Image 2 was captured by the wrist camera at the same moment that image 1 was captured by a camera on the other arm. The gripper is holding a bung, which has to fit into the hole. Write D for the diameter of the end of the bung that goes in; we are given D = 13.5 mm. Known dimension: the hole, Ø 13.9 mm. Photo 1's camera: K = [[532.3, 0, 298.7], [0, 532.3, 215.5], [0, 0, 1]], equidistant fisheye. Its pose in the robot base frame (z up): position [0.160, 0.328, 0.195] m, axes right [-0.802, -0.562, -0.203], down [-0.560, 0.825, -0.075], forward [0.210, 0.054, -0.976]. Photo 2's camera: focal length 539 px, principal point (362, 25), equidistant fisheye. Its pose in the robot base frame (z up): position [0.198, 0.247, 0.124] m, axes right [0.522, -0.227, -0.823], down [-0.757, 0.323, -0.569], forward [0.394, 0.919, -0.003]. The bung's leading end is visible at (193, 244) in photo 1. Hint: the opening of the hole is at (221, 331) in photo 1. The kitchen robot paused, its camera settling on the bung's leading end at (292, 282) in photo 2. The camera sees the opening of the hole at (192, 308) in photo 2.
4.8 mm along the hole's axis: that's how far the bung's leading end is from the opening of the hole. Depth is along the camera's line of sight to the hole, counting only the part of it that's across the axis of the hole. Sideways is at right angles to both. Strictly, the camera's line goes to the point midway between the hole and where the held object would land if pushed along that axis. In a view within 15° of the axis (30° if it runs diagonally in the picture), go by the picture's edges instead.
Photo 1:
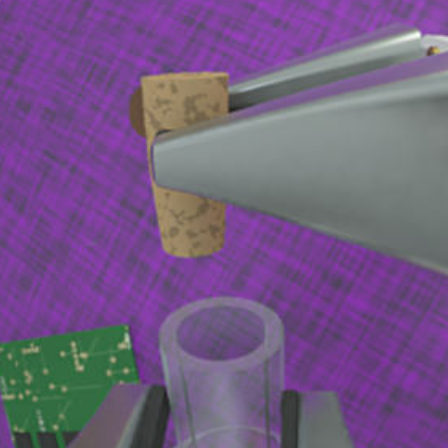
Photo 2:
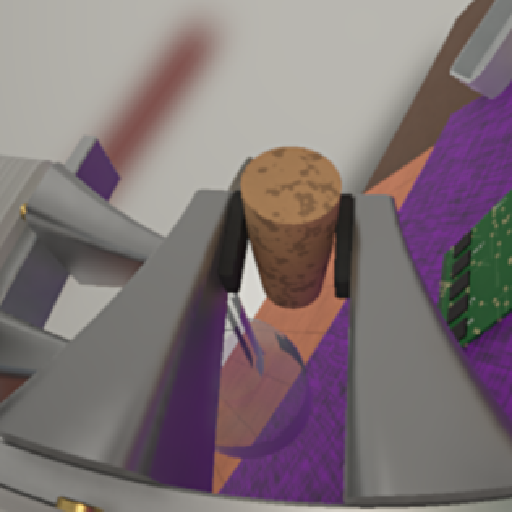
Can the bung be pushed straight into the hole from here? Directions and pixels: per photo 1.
No. Tilt the bung's rear end 5° to the near side, pivoting on its tip. Move the bung 3 mm right and 20 mm to the near side. Then guide it straight in.

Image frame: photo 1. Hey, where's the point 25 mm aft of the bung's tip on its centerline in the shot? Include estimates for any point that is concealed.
(185, 103)

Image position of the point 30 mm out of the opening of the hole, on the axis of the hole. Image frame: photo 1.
(209, 137)

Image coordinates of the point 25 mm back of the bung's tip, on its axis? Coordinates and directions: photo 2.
(291, 202)

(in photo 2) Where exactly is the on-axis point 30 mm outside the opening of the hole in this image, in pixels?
(145, 217)

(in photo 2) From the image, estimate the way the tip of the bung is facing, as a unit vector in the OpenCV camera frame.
[-0.09, 0.83, 0.56]

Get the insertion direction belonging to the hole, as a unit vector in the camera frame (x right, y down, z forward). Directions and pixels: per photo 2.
[0.00, 0.83, 0.56]

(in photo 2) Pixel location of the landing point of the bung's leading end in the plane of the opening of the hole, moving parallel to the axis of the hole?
(294, 294)

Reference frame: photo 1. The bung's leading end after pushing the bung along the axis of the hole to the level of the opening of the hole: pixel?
(195, 268)

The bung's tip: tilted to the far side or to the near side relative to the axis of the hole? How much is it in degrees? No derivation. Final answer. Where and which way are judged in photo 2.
Far side, 2°
